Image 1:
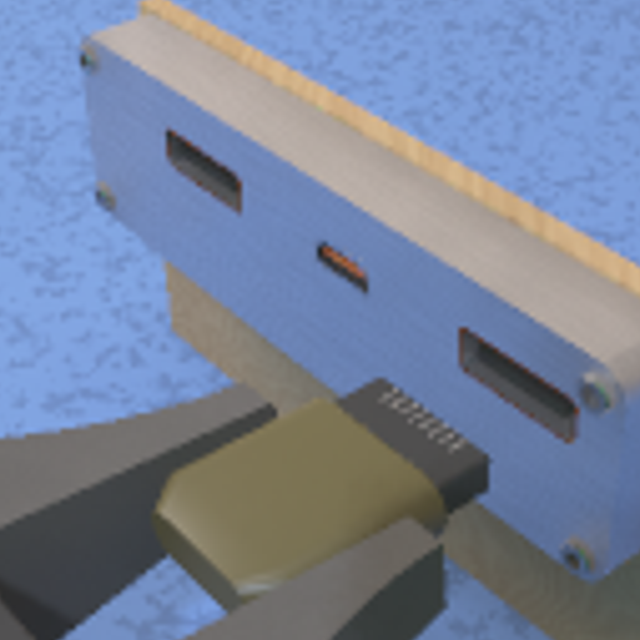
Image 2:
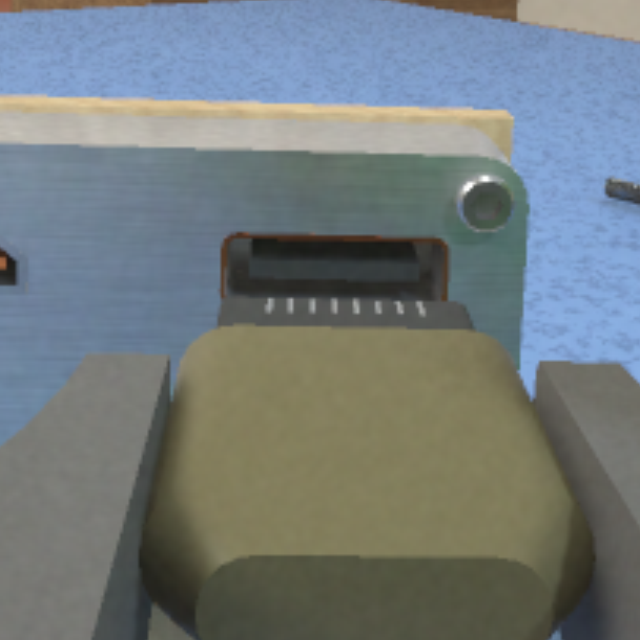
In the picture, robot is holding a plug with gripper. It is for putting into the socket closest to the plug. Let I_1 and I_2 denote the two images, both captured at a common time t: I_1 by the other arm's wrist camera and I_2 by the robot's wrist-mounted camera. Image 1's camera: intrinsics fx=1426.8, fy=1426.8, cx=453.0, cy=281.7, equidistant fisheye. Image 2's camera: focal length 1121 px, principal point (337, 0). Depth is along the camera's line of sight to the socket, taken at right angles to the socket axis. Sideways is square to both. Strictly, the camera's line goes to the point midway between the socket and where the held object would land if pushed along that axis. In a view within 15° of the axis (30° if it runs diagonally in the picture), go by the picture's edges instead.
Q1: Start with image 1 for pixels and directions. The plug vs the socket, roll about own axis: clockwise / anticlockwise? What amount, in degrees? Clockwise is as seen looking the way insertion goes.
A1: 0°

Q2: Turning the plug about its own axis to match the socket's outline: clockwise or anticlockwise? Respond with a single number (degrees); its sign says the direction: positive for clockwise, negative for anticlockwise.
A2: 0

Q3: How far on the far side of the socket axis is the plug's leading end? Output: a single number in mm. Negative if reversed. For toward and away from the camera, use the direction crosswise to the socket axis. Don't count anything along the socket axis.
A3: 0.0

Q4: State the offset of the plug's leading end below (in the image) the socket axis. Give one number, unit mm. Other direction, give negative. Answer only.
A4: 0.0
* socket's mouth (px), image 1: (515, 384)
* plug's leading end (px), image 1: (433, 432)
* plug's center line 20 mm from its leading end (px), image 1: (332, 490)
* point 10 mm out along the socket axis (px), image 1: (470, 410)
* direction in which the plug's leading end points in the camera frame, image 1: [0.74, -0.38, 0.56]
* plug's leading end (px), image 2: (342, 333)
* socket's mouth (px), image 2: (335, 272)
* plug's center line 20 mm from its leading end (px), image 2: (354, 429)
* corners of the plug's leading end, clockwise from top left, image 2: (220, 295), (467, 301), (463, 371), (218, 366)
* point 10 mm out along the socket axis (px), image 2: (339, 304)
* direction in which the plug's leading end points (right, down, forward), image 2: [-0.04, -0.12, 0.99]
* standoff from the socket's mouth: 17.8 mm
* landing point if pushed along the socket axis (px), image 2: (335, 272)
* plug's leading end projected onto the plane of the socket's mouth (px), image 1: (516, 384)

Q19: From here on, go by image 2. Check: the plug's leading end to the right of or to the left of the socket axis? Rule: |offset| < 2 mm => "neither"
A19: neither
